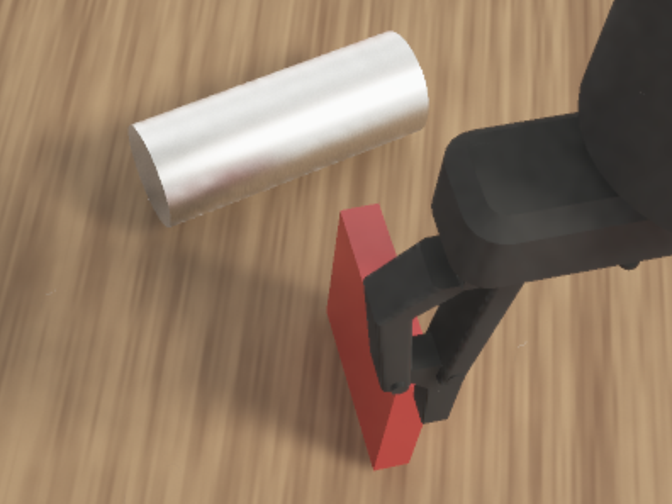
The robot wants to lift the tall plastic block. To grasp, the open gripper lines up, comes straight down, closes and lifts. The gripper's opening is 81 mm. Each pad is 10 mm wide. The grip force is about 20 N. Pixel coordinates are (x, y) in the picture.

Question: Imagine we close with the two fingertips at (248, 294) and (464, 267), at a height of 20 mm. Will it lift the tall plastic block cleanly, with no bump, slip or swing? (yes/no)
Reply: yes
